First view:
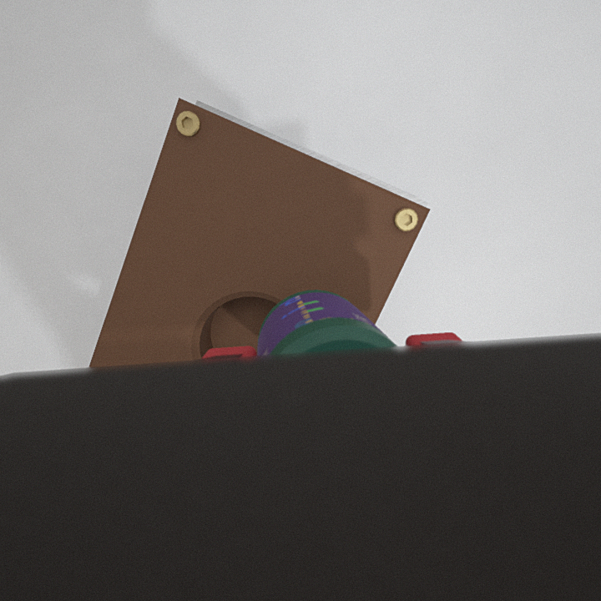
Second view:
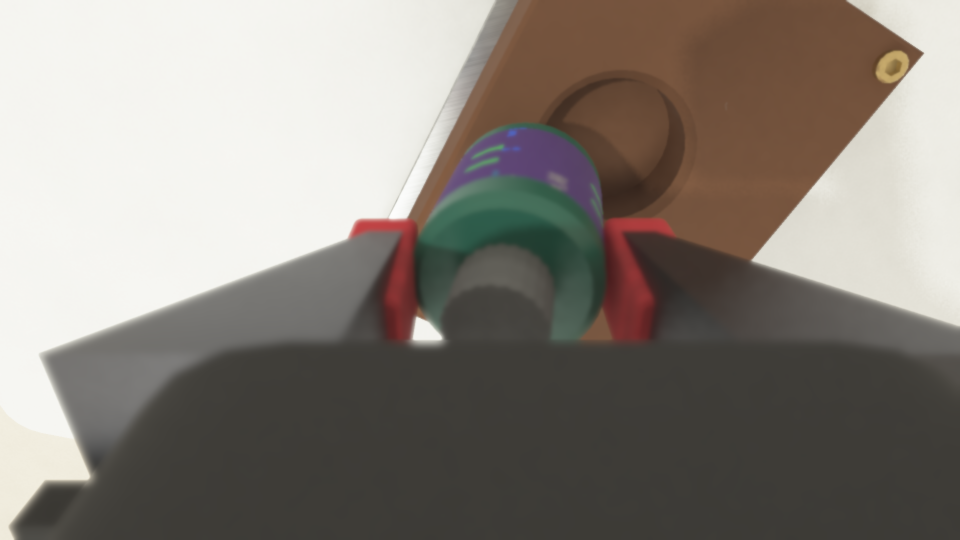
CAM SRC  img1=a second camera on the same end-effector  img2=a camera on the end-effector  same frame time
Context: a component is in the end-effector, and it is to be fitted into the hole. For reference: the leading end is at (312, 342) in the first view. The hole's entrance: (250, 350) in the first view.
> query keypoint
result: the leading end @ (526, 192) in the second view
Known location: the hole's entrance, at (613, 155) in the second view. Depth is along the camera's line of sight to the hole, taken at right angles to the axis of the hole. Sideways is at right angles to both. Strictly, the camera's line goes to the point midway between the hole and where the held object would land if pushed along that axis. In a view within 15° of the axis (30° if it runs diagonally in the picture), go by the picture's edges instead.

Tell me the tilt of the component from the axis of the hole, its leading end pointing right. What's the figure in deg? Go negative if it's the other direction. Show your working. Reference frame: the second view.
Leading end at (526, 192)
50 mm back along its center line: (496, 322)
If it were straight, that would be at (550, 325)
The difference has a component of 48.5 px left
At about 7.15 px/mm, that's 48.5 / 7.15 = 6.8 mm
Its tail end leans asin(6.8 / 50) = 8° that way, so its leading end points right
Answer: 8
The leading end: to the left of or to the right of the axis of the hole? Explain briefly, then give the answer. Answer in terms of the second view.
Leading end at (526, 192), hole at (613, 155)
Gap along the axis ≈ 10.6 mm
Pushed straight in, it lands at (523, 174)
Its miss has a component of 90.4 px left
Scale that way ≈ 4.57 px/mm
Offset = 90.4 / 4.57 = 19.8 mm
Answer: Left
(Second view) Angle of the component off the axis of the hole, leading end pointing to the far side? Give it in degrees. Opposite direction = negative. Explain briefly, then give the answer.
Leading end at (526, 192)
50 mm back along its center line: (496, 322)
If it were straight, that would be at (550, 325)
The difference has a component of 18.9 px to the near side
At about 6.14 px/mm, that's 18.9 / 6.14 = 3.1 mm
Its tail end leans asin(3.1 / 50) = 4° that way, so its leading end points to the far side
Answer: 4
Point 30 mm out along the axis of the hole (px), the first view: (229, 392)
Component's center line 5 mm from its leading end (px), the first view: (315, 348)
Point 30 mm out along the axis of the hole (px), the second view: (645, 208)
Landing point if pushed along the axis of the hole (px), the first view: (313, 331)
